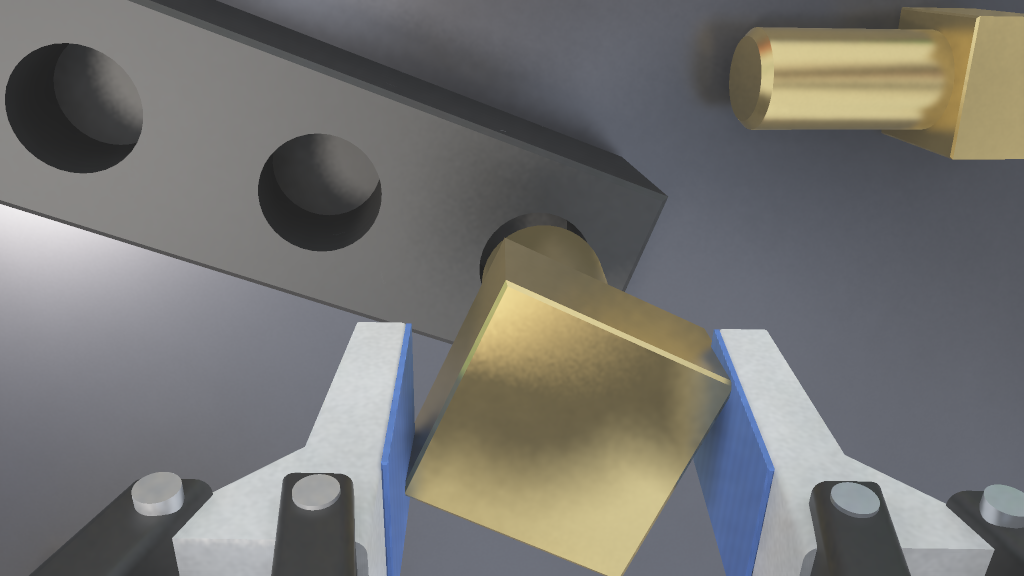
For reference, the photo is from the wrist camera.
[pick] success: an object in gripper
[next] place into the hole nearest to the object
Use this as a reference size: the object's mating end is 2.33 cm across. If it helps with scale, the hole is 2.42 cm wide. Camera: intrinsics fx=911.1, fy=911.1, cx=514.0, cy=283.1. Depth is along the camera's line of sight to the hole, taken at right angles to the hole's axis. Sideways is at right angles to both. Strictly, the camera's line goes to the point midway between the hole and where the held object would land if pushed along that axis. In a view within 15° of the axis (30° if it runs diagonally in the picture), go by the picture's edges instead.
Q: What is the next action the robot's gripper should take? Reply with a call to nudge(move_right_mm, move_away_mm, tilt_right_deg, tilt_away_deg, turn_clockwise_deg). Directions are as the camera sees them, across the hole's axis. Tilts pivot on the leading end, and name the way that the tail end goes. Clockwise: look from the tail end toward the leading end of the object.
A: nudge(0.0, 3.7, 5, 5, 0)
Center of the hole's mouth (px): [536, 267]
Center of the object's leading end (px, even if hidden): [542, 281]
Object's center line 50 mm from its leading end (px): [558, 390]
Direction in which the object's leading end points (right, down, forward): [-0.02, -0.31, 0.95]
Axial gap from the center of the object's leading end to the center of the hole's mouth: 18 mm
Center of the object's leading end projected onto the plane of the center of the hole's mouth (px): [528, 252]
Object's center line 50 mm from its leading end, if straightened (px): [601, 401]
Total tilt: 7.4 degrees
